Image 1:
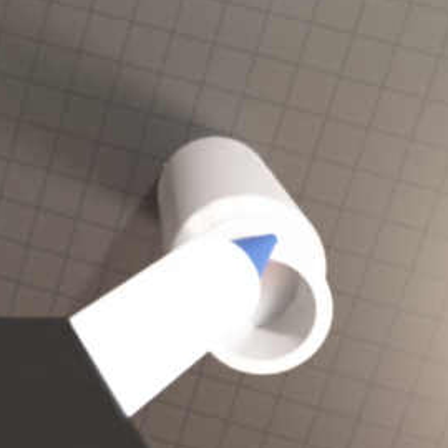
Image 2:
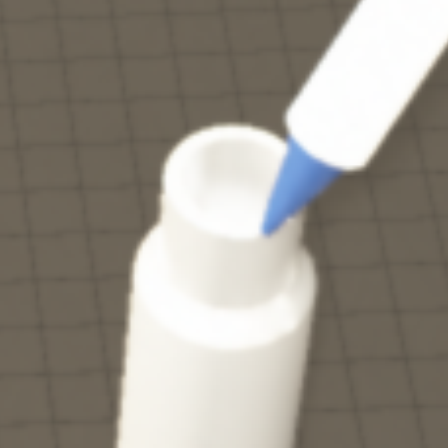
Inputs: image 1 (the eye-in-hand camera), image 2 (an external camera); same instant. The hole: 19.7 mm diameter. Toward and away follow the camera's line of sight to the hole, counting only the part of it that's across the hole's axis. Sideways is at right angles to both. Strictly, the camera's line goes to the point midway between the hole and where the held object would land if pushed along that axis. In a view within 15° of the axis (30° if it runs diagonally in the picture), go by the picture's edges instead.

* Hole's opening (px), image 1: (261, 310)
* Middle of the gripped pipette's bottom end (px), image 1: (272, 238)
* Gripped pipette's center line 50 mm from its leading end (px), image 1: (112, 356)
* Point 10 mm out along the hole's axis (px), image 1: (269, 329)
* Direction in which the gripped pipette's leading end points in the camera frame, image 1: [0.64, -0.27, 0.72]
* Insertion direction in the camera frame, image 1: [0.13, -0.17, 0.98]
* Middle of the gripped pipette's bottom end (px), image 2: (263, 232)
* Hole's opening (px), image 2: (237, 179)
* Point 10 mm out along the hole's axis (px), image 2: (241, 140)
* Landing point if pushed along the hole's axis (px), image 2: (262, 240)
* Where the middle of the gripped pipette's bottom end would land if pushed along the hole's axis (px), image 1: (270, 235)

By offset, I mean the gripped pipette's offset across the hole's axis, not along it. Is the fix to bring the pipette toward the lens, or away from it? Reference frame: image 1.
Away from the lens, 12.0 mm.

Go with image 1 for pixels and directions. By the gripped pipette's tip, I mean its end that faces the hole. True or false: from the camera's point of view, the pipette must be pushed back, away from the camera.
True

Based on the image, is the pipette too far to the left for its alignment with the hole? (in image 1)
No

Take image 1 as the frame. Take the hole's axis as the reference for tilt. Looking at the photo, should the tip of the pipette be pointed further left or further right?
It should be pointed further left.

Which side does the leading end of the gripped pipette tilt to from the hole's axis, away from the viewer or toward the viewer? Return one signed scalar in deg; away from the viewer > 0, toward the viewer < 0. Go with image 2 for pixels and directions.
-24

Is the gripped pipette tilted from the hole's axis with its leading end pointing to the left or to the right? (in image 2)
Left

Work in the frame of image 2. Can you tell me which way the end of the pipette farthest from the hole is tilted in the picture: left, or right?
Right
